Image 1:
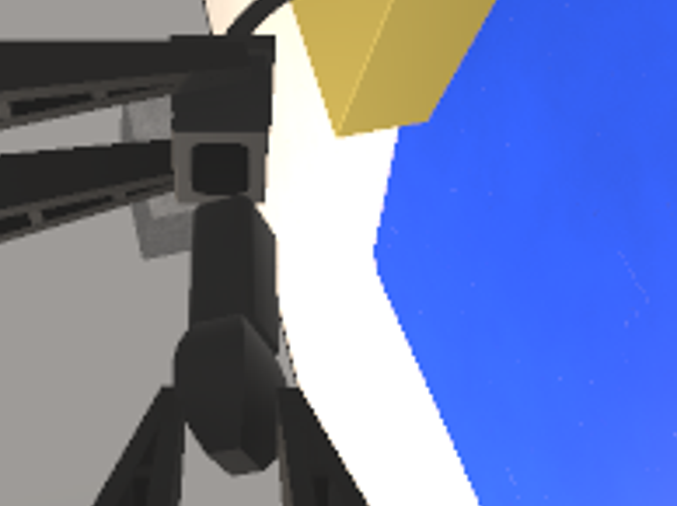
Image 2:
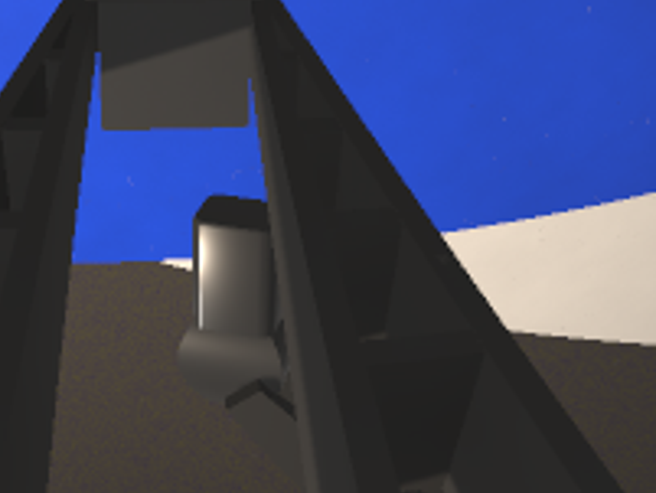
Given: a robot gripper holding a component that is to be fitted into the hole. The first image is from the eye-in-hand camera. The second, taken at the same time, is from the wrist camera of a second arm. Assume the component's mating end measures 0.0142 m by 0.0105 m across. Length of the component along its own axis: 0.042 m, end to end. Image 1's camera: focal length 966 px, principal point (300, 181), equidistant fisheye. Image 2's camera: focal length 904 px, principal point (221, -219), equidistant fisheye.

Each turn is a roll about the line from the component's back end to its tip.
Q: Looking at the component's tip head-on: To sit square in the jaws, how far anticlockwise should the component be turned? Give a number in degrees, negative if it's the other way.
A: 23

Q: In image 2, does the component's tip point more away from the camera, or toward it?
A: toward
